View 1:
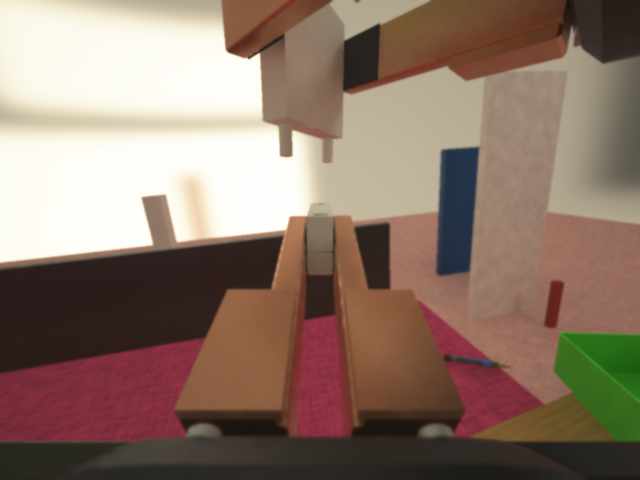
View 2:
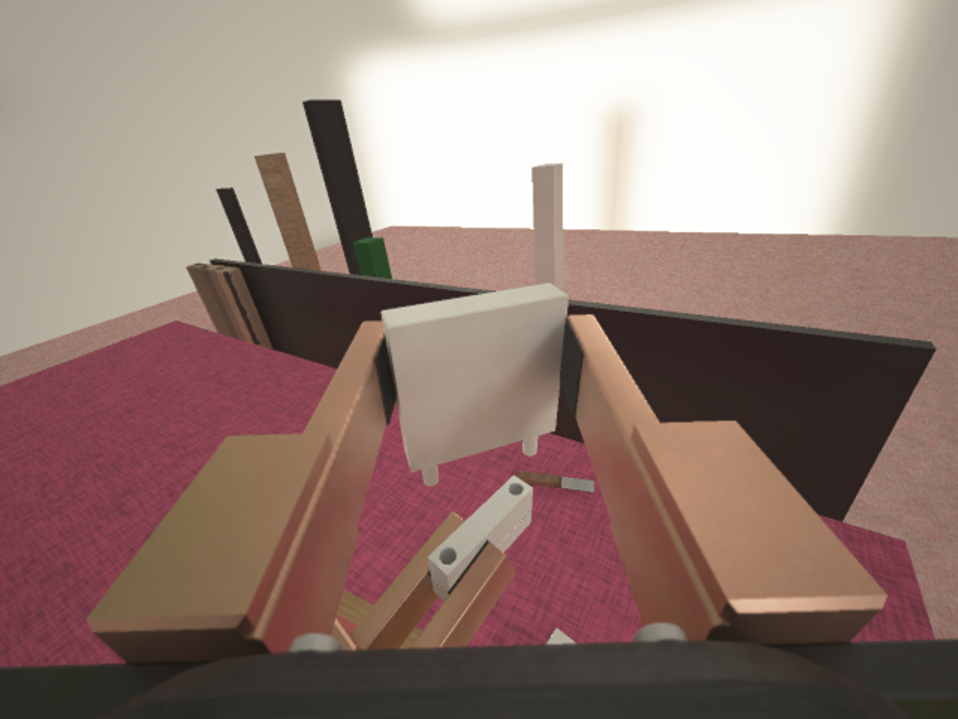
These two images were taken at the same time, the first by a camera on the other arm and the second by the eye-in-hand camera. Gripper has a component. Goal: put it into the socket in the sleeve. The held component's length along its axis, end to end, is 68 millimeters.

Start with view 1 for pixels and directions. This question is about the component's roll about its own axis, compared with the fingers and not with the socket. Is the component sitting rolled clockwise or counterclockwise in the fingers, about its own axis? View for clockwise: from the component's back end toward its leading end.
Counterclockwise

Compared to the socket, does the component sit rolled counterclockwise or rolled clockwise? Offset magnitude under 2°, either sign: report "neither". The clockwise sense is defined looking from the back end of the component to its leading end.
Clockwise

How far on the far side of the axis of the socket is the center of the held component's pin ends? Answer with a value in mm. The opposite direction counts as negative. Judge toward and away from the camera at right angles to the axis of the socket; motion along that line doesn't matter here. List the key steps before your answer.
View 1: leading end at [309, 160], socket at [319, 208]
View 2: leading end at [482, 466], socket at [484, 519]
Let g be the gap along the axis, d the offset away from view 1's camera, and s the offset to the right in view 1
s ≈ -4.9 mm
In view 1 it looks 23.1 mm out along the axis: 0.99 g + 0.12 d = 23.1
In view 2 it looks 0.0 mm across the axis (right is positive): 0.68 d + 0.73 s = 0.0
Solving: g = 22.7 mm, d = 5.3 mm
So: +5.3
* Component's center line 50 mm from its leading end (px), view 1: [308, 41]
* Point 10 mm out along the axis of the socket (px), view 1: [319, 187]
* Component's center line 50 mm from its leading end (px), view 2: [478, 353]
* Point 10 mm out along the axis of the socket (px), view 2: [483, 503]
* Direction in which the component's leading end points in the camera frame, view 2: [0.03, 0.85, 0.52]
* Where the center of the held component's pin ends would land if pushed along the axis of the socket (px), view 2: [483, 504]
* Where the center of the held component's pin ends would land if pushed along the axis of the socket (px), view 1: [310, 207]
